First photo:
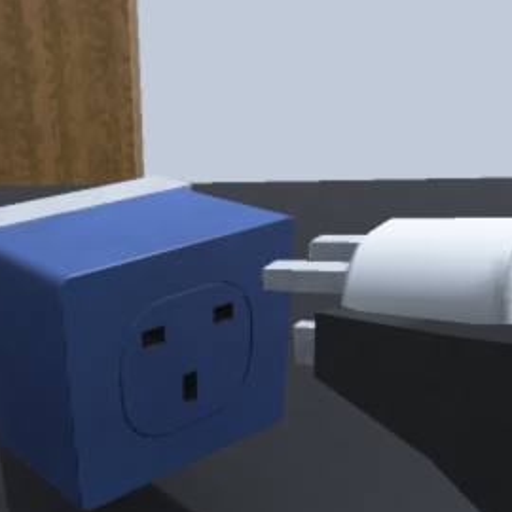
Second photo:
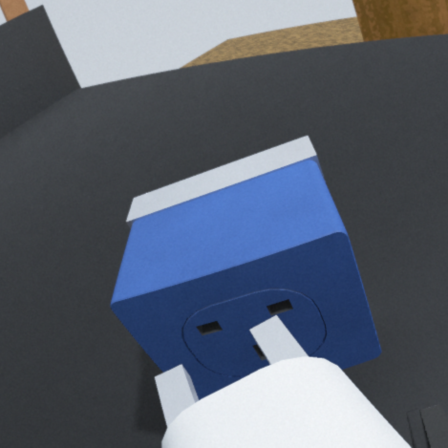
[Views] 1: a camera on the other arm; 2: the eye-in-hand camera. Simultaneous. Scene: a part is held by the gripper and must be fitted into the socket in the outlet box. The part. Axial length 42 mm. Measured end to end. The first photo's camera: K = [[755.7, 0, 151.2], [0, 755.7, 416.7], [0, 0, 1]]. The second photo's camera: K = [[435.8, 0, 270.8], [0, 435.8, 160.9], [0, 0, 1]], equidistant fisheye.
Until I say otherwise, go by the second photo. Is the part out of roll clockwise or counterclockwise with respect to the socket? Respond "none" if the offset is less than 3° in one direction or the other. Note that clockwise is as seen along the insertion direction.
none

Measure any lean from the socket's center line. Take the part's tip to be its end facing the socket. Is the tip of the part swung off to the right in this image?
No.

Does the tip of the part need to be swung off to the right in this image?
Yes.

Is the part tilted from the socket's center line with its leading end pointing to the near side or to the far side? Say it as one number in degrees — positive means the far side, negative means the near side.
13.0

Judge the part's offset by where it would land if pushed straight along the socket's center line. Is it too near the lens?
Yes

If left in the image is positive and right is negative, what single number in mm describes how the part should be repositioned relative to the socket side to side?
-5.7 mm

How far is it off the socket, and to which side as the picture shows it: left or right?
5.7 mm to the left

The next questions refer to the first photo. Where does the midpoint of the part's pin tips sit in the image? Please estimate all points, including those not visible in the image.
(294, 306)

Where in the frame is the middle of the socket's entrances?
(189, 360)

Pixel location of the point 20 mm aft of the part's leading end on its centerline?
(392, 313)

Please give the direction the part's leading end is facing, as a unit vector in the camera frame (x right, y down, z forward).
[-0.83, -0.14, 0.55]

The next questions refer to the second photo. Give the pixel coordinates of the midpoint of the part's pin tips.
(236, 380)

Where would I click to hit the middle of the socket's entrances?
(255, 337)

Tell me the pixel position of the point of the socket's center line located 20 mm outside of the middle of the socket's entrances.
(261, 390)

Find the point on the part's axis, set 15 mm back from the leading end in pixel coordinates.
(260, 426)

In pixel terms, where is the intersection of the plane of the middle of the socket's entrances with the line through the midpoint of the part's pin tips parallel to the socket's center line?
(231, 286)

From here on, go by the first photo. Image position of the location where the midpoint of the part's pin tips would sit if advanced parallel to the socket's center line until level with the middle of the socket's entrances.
(193, 270)
